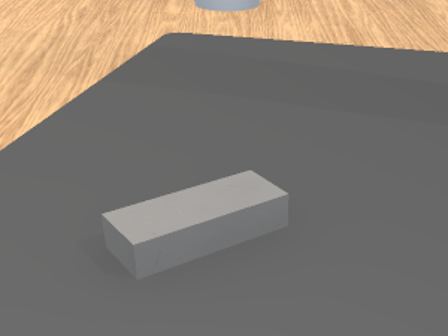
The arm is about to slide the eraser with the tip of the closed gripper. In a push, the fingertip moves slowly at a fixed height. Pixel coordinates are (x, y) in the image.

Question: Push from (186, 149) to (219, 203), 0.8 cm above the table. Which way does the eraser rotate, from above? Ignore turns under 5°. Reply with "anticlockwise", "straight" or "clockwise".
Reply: clockwise
